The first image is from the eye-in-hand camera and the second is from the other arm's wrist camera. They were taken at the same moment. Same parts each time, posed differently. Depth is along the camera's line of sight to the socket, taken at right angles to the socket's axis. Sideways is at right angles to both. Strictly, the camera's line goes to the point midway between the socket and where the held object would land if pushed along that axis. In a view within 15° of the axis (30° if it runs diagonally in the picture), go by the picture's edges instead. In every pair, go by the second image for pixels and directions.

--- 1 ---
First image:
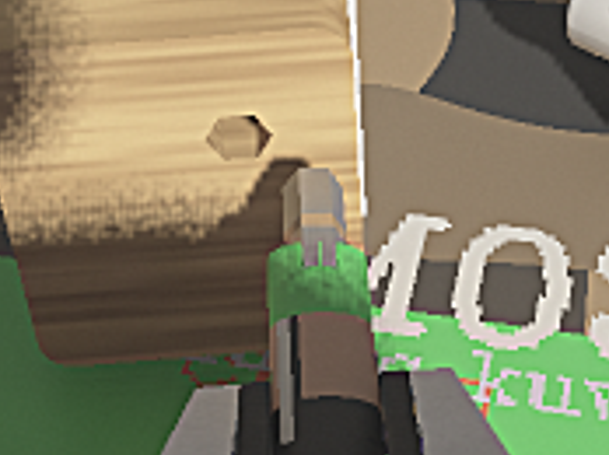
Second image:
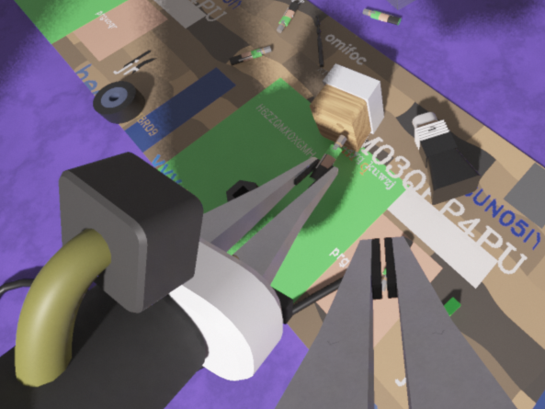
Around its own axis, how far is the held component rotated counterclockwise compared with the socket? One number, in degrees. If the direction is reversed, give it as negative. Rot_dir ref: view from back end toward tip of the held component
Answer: -6
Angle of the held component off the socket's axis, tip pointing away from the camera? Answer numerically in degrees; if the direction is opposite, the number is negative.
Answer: 0
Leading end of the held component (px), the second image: (343,137)
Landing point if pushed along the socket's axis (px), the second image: (348,129)
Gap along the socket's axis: 7 mm

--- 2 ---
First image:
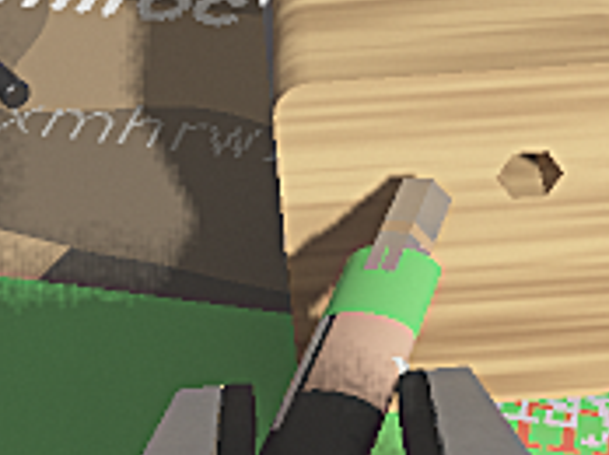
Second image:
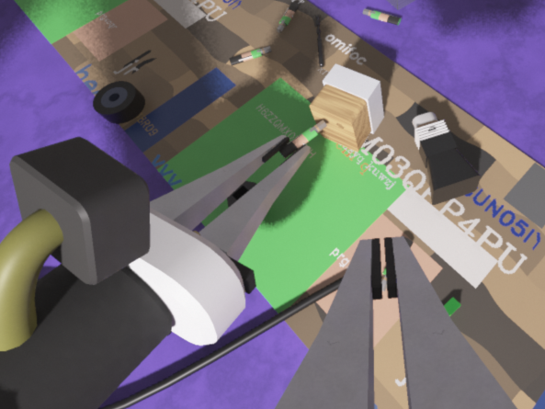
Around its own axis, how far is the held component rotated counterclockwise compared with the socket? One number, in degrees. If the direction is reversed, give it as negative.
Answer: 10
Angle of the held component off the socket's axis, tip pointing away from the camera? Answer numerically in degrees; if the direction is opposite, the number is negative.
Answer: -11
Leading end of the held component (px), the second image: (324,123)
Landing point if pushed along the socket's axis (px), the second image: (327,119)
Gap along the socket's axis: 3 mm

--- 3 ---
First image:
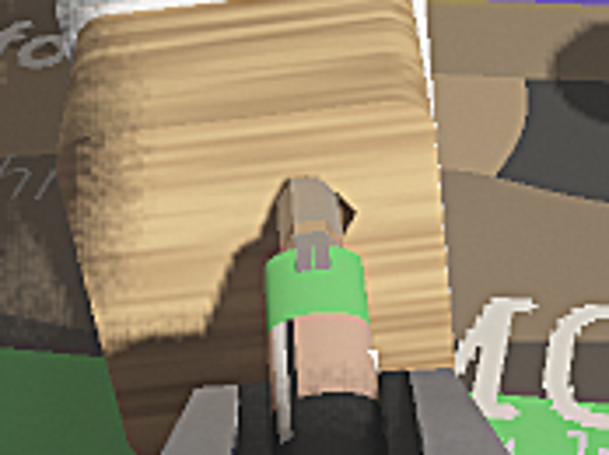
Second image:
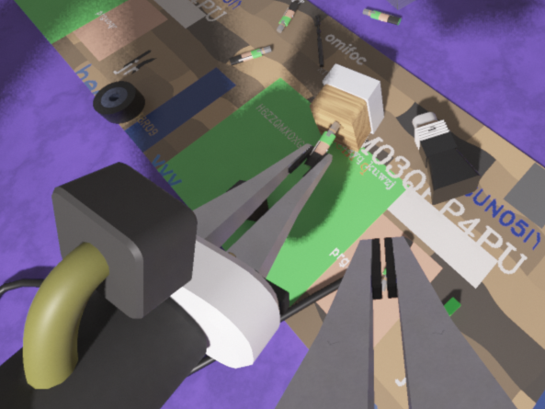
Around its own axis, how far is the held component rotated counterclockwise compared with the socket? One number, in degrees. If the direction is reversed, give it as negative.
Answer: -3
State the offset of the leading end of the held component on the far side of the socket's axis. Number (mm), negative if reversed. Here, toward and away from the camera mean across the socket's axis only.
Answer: -3
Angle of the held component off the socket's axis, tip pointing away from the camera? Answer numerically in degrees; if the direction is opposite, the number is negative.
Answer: -1
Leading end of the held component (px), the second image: (336,123)
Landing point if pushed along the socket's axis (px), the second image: (337,122)
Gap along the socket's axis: 1 mm
